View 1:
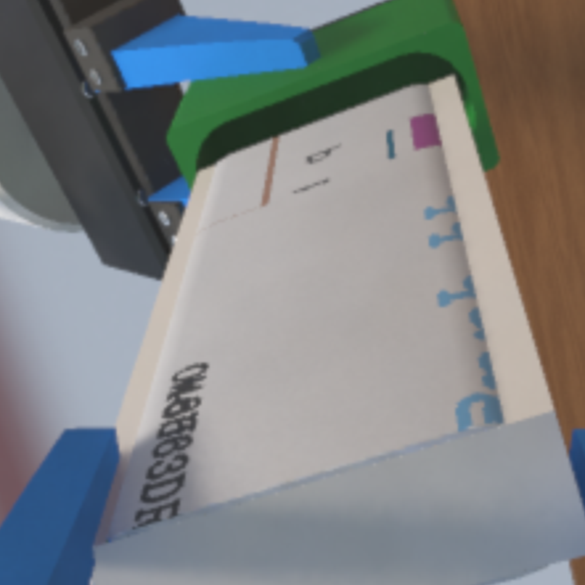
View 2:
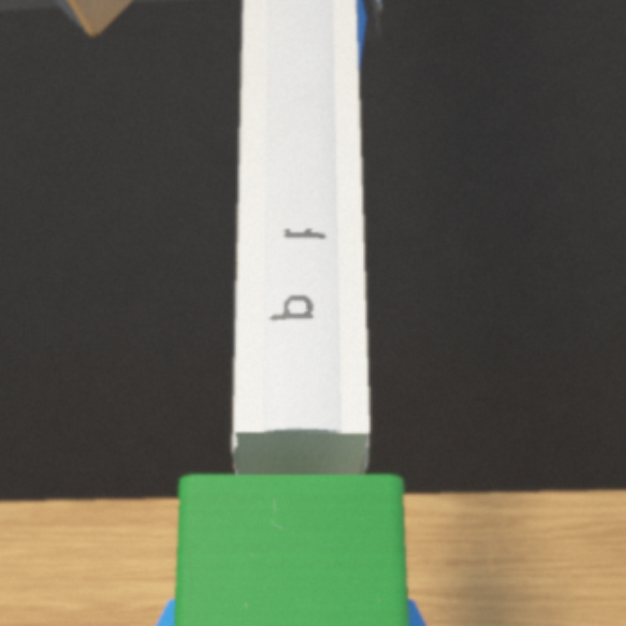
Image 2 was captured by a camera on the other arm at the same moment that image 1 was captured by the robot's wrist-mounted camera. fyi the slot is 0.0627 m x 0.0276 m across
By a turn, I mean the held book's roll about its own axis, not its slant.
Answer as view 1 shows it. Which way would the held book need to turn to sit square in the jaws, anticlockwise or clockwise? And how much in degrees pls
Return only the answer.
Clockwise, 21 deg
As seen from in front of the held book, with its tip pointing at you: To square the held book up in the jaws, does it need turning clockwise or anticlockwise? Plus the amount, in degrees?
Anticlockwise, 21 deg
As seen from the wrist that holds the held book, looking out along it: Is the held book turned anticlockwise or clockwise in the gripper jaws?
Anticlockwise
